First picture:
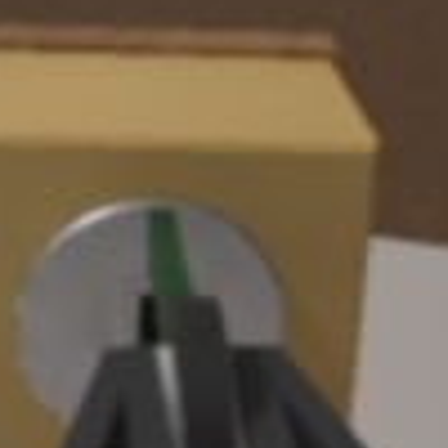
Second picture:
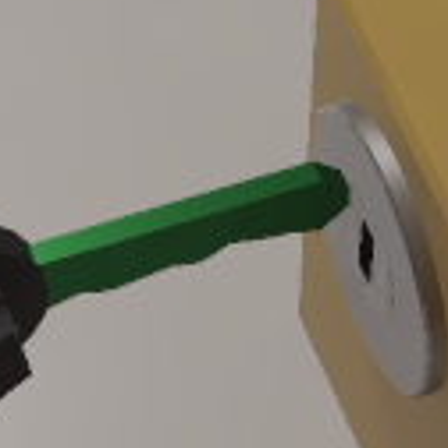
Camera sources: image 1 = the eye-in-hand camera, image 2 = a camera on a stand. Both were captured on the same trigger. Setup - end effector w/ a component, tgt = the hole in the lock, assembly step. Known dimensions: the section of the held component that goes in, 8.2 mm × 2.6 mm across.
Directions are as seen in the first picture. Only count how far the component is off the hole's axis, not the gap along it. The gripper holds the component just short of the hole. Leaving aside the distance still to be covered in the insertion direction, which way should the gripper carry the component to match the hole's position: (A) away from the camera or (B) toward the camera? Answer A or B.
A
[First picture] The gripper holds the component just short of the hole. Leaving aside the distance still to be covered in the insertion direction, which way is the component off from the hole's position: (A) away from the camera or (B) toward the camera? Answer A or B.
B
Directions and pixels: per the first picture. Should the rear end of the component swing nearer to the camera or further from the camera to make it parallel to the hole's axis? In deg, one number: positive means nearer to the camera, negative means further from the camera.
0.0
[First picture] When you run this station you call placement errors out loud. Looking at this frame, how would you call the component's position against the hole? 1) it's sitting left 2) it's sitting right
2
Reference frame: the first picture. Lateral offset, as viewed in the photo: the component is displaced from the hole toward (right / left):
Right
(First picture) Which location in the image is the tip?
(158, 234)
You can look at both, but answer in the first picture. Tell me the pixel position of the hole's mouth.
(150, 329)
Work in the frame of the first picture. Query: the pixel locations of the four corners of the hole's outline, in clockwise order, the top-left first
(138, 293), (166, 293), (162, 364), (135, 363)
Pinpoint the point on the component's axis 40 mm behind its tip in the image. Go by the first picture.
(196, 412)
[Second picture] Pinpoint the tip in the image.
(345, 187)
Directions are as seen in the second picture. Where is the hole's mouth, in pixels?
(366, 252)
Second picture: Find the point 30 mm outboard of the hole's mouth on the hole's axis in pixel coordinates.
(83, 338)
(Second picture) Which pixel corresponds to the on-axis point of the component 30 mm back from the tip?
(50, 275)
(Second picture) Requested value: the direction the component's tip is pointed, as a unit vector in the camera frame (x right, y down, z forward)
[0.95, -0.27, 0.18]
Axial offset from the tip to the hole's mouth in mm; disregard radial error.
3 mm
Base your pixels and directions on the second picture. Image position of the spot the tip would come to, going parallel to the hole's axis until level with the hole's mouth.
(372, 179)
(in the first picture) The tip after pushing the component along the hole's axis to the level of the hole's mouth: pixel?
(156, 224)
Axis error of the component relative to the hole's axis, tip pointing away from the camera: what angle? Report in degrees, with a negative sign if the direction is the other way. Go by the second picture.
0.0
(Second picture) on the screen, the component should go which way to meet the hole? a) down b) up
a
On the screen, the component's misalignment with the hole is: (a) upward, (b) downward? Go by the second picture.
(a) upward
